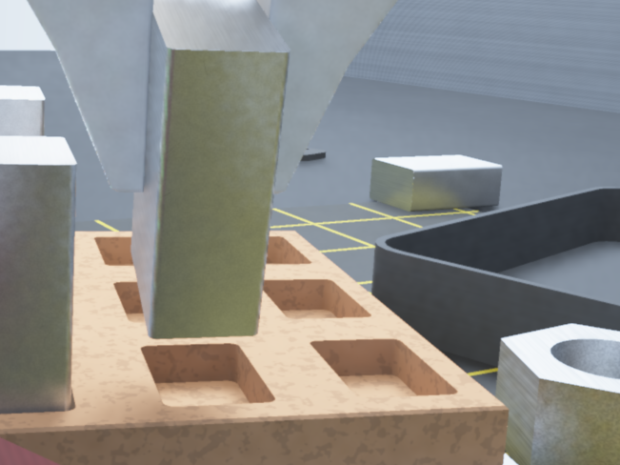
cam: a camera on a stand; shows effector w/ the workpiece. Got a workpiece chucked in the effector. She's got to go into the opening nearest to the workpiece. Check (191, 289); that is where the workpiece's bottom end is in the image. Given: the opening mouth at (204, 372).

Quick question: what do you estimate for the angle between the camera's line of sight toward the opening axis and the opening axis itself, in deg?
70
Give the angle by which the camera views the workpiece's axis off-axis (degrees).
59
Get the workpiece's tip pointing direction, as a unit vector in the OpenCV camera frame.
[-0.10, 0.90, 0.43]
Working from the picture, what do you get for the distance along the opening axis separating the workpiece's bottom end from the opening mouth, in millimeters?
18
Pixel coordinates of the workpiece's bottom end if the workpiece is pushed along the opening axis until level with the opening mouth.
(186, 387)
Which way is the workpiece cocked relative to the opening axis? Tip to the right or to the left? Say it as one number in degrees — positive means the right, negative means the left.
-2
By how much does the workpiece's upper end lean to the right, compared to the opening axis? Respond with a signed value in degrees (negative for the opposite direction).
2
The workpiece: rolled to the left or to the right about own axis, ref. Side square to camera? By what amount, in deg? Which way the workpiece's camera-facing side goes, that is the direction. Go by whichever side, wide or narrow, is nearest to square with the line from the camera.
11° right
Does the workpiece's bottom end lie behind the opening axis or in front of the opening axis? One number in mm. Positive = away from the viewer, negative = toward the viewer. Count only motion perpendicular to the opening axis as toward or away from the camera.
-8
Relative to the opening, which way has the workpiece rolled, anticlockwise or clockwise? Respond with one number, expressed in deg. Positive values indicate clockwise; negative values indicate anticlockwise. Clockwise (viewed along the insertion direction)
1
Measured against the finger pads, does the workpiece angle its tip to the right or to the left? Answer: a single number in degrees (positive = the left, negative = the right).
-1
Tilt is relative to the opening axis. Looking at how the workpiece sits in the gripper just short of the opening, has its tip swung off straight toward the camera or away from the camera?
Its tip has swung 15° away from the camera.
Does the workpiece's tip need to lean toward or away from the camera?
It needs to lean toward the camera.
